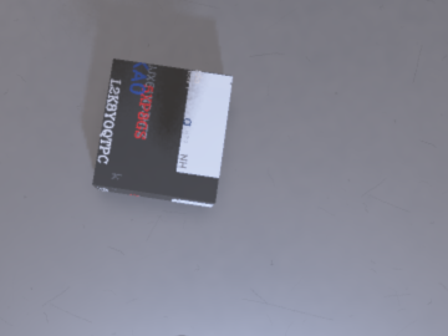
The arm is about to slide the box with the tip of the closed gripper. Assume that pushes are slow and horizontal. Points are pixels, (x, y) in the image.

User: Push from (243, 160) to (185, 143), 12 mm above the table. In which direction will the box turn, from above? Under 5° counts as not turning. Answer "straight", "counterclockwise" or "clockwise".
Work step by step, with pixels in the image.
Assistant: In the image, it goes mostly left.
The center of mass is at (163, 134).
The push's line passes through the center of mass.
Pushing left, through the center of mass, slides it with almost no turn.
Answer: straight
